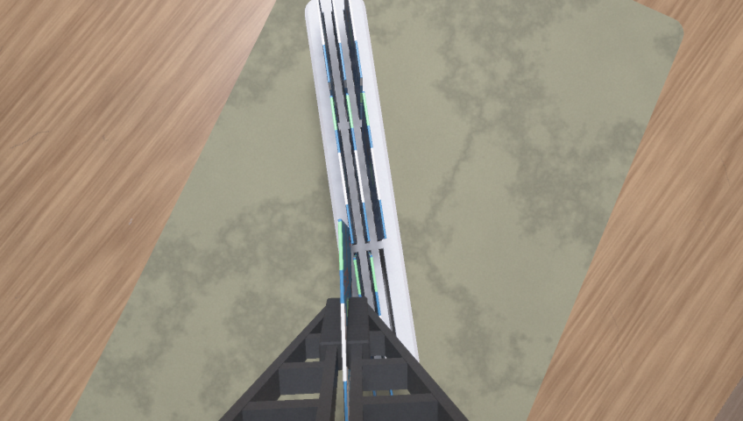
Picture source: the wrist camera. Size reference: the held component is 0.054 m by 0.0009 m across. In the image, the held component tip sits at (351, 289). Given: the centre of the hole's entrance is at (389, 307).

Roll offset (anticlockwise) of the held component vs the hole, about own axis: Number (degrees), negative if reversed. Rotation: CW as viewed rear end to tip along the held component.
-6
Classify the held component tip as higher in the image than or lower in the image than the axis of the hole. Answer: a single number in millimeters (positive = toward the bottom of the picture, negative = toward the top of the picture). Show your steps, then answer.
Tip at (351, 289), hole at (389, 307)
Gap along the axis ≈ 9.8 mm
Pushed straight in, it lands at (351, 287)
Its miss has a component of 20.2 px toward the top of the picture
Scale that way ≈ 2.17 px/mm
Offset = 20.2 / 2.17 = 9.3 mm
Answer: -9.3
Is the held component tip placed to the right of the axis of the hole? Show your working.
Tip at (351, 289), hole at (389, 307)
Gap along the axis ≈ 9.8 mm
Pushed straight in, it lands at (351, 287)
Its miss has a component of 37.9 px to the left
Scale that way ≈ 2.14 px/mm
Offset = 37.9 / 2.14 = 17.7 mm
Answer: No
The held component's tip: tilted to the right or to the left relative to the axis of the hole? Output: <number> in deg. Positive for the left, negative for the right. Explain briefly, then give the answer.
Tip at (351, 289)
50 mm back along its center line: (347, 306)
If it were straight, that would be at (347, 306)
The difference has a component of 0.0 px to the left
At about 3.02 px/mm, that's 0.0 / 3.02 = 0.0 mm
Its rear end leans asin(0.0 / 50) = 0° that way
Answer: 0
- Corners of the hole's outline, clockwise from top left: (378, 249), (383, 248), (401, 366), (396, 367)
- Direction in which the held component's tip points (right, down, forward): [-0.02, 0.07, 1.00]
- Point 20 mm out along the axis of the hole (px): (392, 314)
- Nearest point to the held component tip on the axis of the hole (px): (391, 311)
